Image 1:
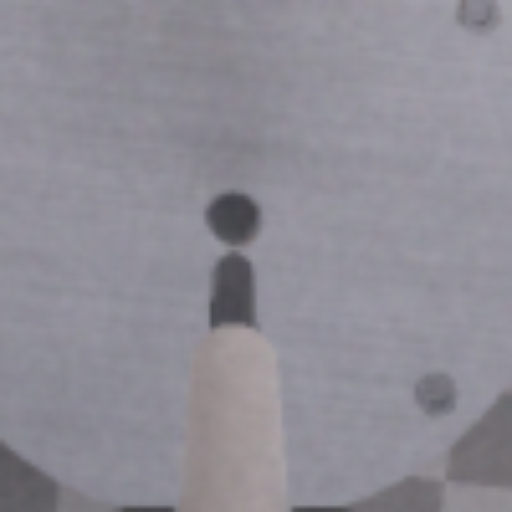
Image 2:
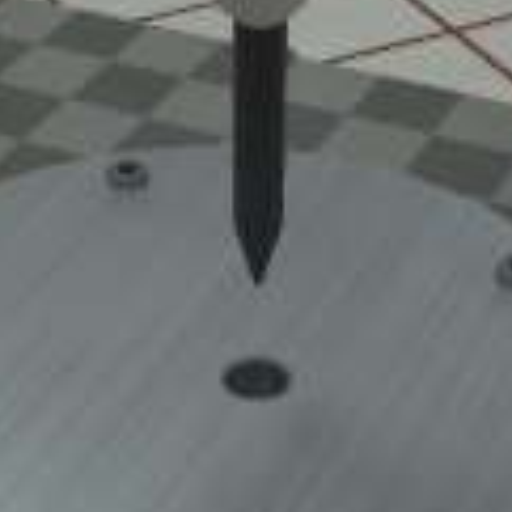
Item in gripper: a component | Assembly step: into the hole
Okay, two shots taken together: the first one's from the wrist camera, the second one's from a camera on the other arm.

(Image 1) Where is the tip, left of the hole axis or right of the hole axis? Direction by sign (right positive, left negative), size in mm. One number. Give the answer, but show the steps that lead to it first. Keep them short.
Tip at (233, 252), hole at (233, 220)
Gap along the axis ≈ 14.2 mm
Pushed straight in, it lands at (233, 220)
Its miss has a component of 0.0 px left
Scale that way ≈ 6.48 px/mm
Offset = 0.0 / 6.48 = 0.0 mm
Answer: 0.0

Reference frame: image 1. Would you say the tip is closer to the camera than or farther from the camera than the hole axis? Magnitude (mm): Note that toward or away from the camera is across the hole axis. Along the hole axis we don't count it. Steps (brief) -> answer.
Image 1: tip at (233, 252), hole at (233, 220)
Image 2: tip at (257, 283), hole at (256, 376)
Let g be the gap along the axis, d the offset away from image 1's camera, and s the offset to the right in image 1
s ≈ 0.0 mm
In image 1 it looks 4.4 mm out along the axis: 0.31 g + 0.95 d = 4.4
In image 2 it looks 11.0 mm out along the axis: 0.78 g - 0.19 d + 0.6 s = 11.0
Solving: g = 14.1 mm, d = 0.0 mm
Answer: 0.0 mm

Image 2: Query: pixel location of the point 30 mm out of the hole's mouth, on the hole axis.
(258, 169)

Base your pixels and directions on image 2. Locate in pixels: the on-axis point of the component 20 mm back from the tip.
(259, 138)

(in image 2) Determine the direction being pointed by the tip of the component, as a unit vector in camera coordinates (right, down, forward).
[0.03, 0.78, 0.62]

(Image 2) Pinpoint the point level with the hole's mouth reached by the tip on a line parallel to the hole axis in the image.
(256, 376)
